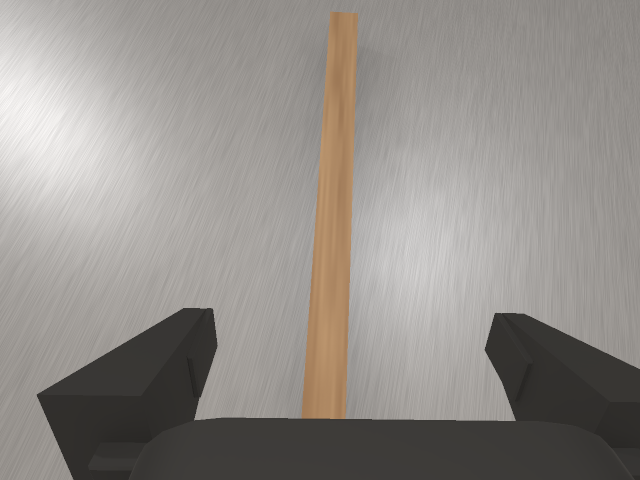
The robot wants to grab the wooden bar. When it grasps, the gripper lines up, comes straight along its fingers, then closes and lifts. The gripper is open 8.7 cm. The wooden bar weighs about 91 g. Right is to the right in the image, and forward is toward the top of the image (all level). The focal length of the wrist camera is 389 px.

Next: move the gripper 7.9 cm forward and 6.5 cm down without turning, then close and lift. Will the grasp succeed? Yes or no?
No

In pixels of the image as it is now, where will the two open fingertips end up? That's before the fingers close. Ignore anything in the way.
[258, 203] and [415, 206]

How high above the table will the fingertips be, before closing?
3.4 cm

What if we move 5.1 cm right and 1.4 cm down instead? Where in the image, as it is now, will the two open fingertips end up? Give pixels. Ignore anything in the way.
[370, 335] and [613, 338]

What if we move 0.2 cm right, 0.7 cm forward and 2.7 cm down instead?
[238, 320] and [462, 323]
